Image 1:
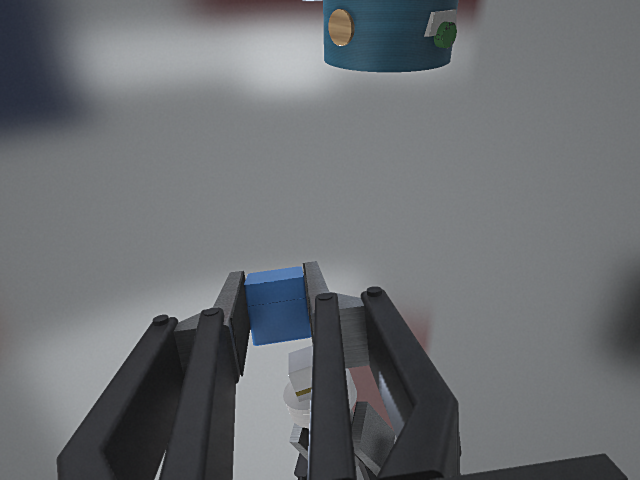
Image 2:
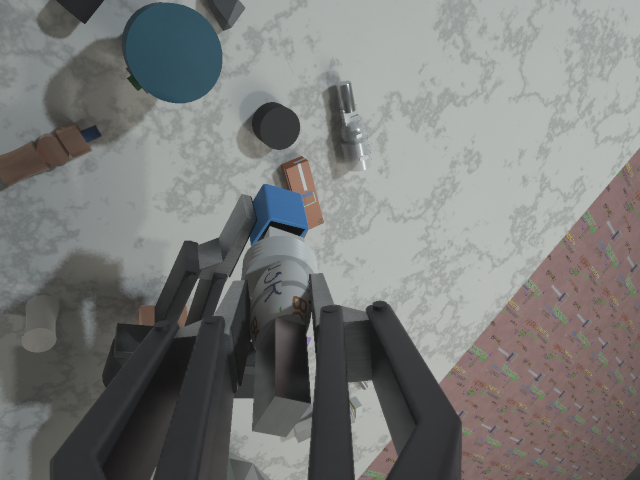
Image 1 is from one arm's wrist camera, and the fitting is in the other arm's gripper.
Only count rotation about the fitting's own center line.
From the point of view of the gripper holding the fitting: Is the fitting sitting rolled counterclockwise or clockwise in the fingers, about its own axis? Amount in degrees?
clockwise, 28 degrees
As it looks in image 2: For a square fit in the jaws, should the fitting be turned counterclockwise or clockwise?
counterclockwise
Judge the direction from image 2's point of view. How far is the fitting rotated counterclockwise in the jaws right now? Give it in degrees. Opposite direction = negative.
-28
